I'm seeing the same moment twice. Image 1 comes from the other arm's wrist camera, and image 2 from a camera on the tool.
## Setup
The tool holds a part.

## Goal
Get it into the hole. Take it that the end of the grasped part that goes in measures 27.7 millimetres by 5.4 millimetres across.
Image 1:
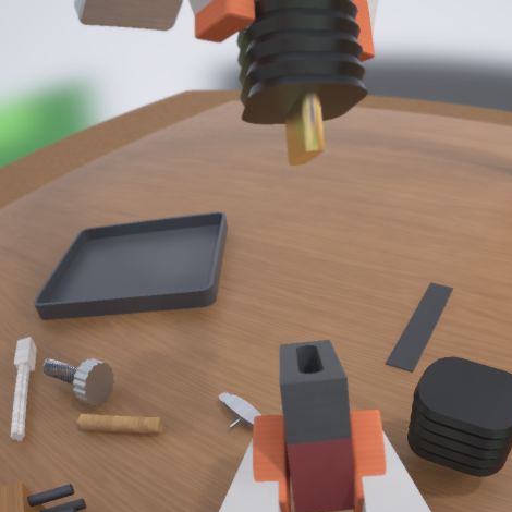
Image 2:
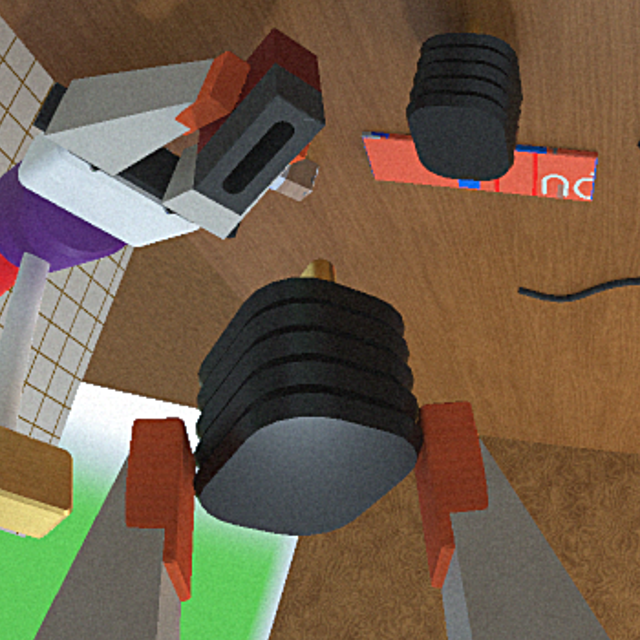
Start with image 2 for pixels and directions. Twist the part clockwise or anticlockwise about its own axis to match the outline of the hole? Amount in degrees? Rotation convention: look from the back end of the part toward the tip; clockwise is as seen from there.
10° clockwise

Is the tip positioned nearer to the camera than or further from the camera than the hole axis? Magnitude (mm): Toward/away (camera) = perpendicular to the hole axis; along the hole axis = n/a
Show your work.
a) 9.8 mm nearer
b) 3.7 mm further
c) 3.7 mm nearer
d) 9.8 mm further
Image 2: tip at (295,300), hole at (257,158)
Image 1: tip at (305,158), hole at (308,357)
Let g be the gap along the axis, d the offset away from image 2's camera, and s the offset to the right in image 2
s ≈ 8.3 mm
In image 2 it looks 29.8 mm out along the axis: 0.59 g + 0.81 d - 0.03 s = 29.8
In image 1 it looks 56.0 mm out along the axis: 0.96 g - 0.21 d + 0.18 s = 56.0
Solving: g = 56.0 mm, d = -3.7 mm
Answer: c

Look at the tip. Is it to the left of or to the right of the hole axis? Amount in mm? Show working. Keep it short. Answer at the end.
Tip at (295,300), hole at (257,158)
Gap along the axis ≈ 56.0 mm
Pushed straight in, it lands at (287,147)
Its miss has a component of 30.8 px to the right
Scale that way ≈ 3.73 px/mm
Offset = 30.8 / 3.73 = 8.3 mm
Answer: 8.3 mm right

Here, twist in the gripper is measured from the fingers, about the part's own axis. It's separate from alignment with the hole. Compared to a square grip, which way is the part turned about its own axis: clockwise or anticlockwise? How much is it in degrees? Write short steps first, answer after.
Across its tip, its midline runs from (285,296) to (306,304)
Square in the fingers, that would run from (283,301) to (307,299)
So it's rolled about 30° clockwise
Answer: 30° clockwise
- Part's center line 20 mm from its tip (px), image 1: (299,92)
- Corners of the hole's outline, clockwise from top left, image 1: (295,346), (316,344), (324,371), (299,374)
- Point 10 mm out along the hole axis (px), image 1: (305,323)
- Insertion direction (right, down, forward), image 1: [0.09, 0.99, 0.10]
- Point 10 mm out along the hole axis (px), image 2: (257,181)
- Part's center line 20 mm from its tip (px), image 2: (299,374)
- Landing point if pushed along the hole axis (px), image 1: (321,349)
